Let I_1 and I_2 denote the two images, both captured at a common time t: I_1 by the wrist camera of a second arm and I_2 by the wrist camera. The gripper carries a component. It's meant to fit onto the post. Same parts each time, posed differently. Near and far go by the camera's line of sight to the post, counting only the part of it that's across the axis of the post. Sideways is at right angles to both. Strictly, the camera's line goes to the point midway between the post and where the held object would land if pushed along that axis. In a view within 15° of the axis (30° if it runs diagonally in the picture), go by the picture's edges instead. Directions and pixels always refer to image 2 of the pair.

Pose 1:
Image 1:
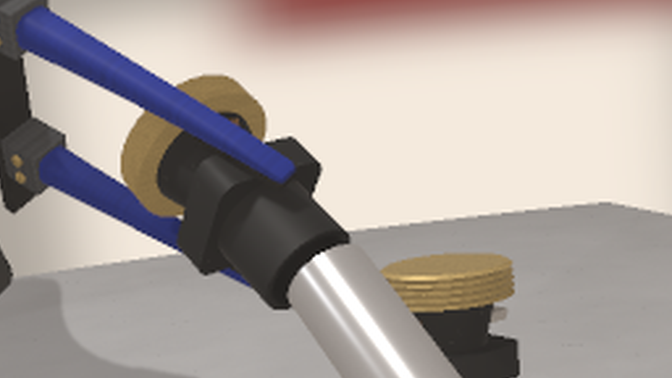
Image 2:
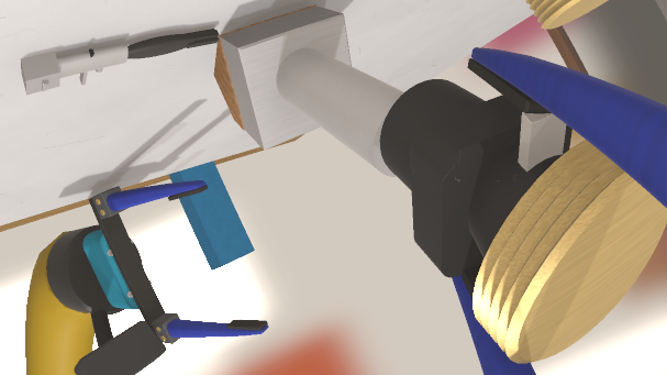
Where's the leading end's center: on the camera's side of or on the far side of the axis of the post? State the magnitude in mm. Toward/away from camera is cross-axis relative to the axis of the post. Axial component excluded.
3 mm to the camera's side
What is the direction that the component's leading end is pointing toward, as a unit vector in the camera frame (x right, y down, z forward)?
[-0.34, -0.44, 0.83]
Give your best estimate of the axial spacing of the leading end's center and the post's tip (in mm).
8

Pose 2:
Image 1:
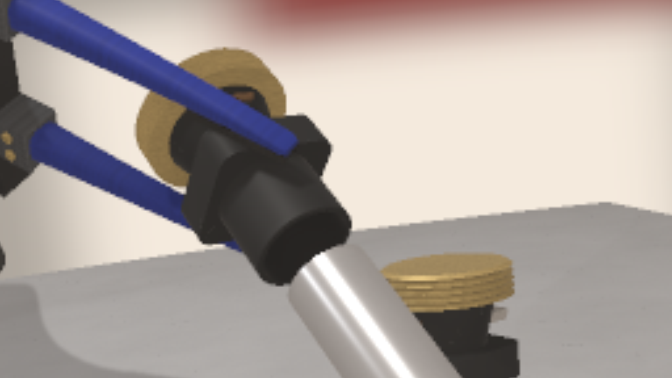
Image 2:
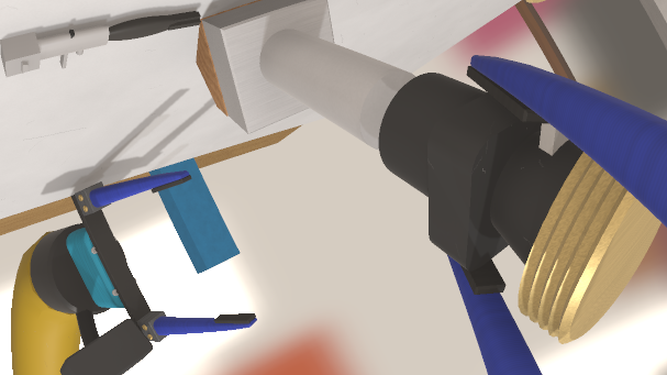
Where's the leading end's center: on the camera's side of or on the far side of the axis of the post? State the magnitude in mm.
0 mm
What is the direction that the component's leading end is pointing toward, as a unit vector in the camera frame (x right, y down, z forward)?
[-0.50, -0.39, 0.78]
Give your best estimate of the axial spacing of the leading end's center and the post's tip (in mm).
11

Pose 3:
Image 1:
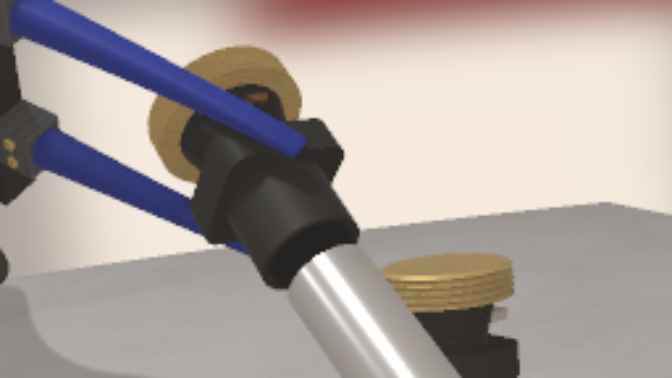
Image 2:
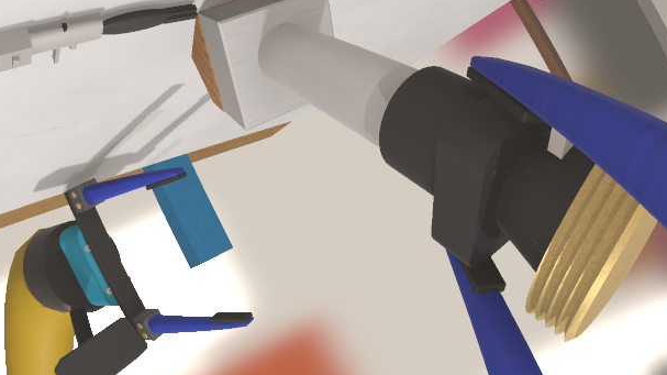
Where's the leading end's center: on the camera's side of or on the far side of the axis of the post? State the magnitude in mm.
0 mm
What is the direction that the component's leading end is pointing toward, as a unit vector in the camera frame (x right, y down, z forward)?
[-0.55, -0.43, 0.72]
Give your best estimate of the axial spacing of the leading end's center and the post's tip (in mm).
8
